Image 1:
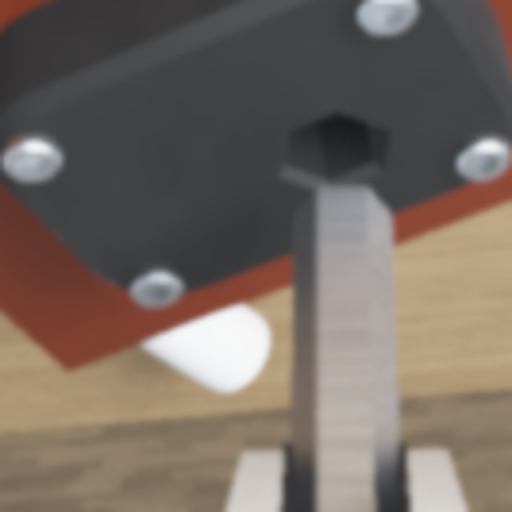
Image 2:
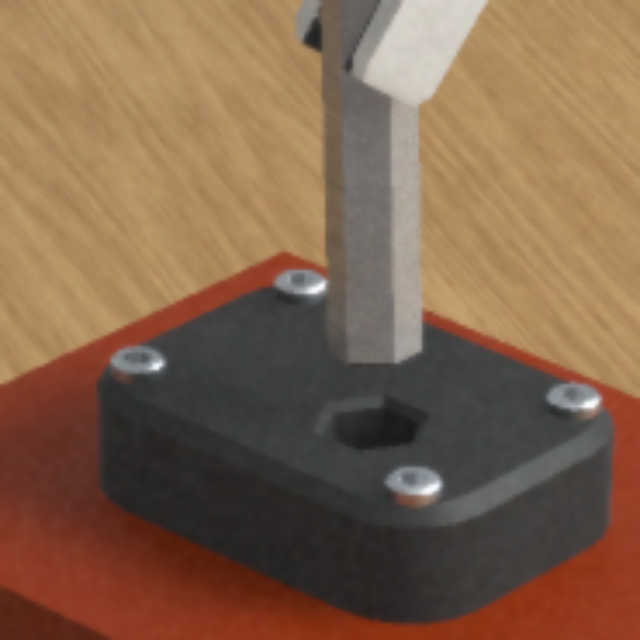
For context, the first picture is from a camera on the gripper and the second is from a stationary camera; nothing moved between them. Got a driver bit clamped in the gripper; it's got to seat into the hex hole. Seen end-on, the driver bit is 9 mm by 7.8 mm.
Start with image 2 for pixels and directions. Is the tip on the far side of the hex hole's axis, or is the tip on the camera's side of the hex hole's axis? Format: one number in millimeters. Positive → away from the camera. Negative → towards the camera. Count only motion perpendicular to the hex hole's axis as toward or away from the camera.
0
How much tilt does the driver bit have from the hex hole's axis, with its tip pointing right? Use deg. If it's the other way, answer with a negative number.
2
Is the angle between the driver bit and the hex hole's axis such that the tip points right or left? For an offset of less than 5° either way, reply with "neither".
neither
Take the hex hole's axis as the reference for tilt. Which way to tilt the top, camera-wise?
Toward the camera.
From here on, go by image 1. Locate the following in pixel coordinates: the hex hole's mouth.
(333, 153)
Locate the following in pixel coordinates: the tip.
(342, 210)
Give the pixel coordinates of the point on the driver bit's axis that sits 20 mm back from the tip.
(344, 391)
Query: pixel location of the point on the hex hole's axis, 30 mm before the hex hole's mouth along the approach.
(380, 422)
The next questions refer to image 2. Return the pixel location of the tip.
(375, 354)
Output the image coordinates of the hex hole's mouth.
(371, 422)
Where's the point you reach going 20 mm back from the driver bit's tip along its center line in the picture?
(371, 153)
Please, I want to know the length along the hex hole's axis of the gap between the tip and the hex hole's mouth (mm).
7
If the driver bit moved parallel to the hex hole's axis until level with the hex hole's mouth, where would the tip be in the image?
(374, 421)
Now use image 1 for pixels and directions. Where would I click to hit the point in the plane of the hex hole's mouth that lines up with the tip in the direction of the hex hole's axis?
(331, 151)
